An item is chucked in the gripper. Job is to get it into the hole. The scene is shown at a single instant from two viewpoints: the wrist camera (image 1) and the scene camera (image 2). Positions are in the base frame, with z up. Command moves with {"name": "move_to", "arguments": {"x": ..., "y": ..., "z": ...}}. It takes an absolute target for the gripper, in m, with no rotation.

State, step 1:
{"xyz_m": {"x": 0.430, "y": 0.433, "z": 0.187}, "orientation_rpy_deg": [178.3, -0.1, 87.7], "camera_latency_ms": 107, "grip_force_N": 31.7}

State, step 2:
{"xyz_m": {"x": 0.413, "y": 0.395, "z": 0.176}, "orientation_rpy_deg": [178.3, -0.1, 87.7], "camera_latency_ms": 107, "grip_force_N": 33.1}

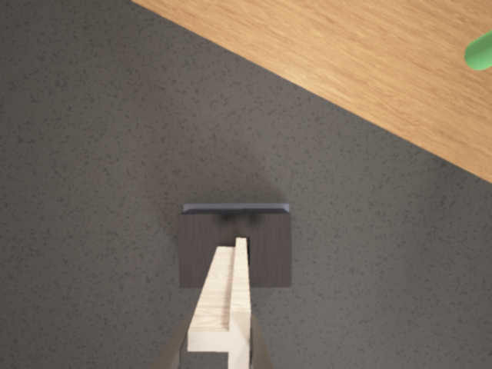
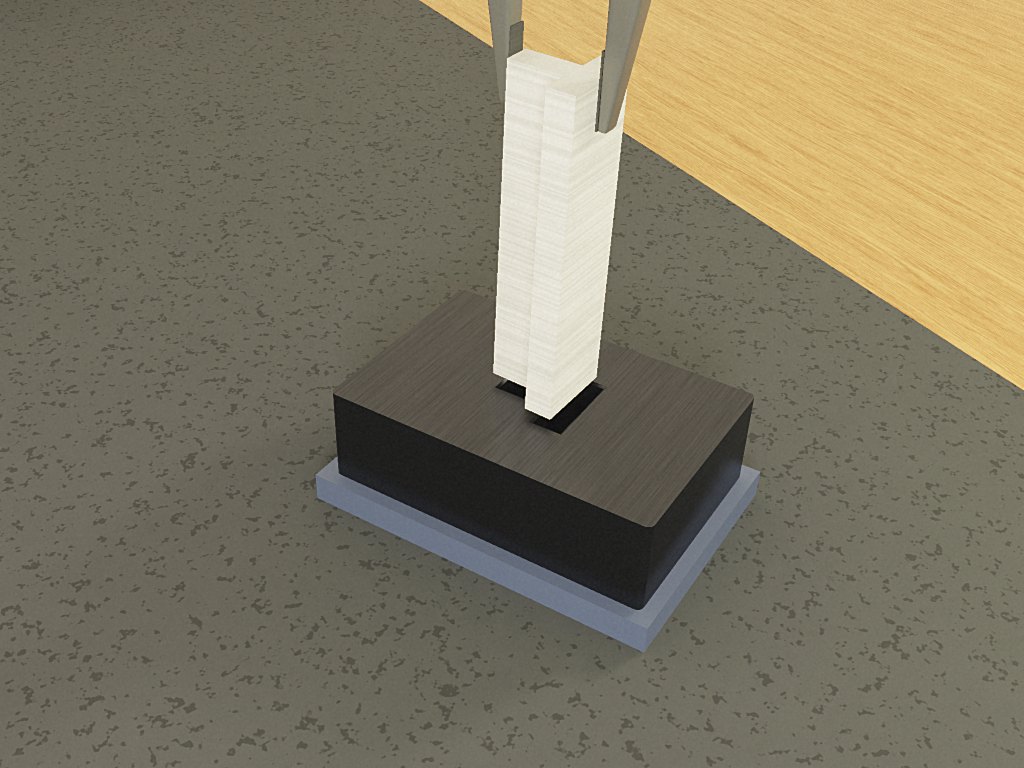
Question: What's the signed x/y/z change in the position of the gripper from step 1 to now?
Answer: {"x": -0.017, "y": -0.038, "z": -0.011}
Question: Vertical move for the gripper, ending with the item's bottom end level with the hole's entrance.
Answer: {"name": "move_to", "arguments": {"x": 0.413, "y": 0.395, "z": 0.172}}
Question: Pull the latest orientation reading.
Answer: [178.3, -0.1, 87.7]
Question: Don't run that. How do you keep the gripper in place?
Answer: {"name": "move_to", "arguments": {"x": 0.413, "y": 0.395, "z": 0.176}}
